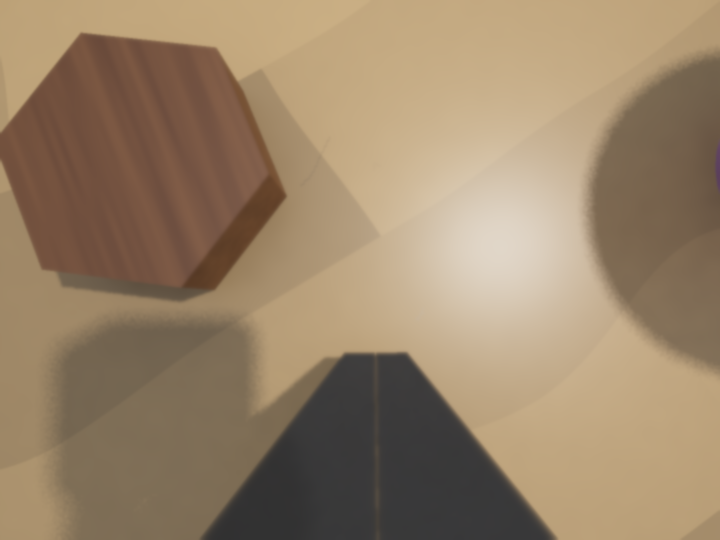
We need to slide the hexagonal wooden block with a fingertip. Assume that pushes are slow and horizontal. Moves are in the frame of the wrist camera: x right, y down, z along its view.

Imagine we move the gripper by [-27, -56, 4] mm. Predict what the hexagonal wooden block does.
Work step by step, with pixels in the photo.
The push goes from [375, 363] to [248, 102].
In the photo, it goes mostly up.
The center of mass is at [152, 171]. Projected to the push's height, it's at [142, 165].
The push's line passes right of the center of mass.
Pushing up, right of the center of mass, turns it counterclockwise.
Answer: It slides, and turns counterclockwise by about 30° (seen from above).
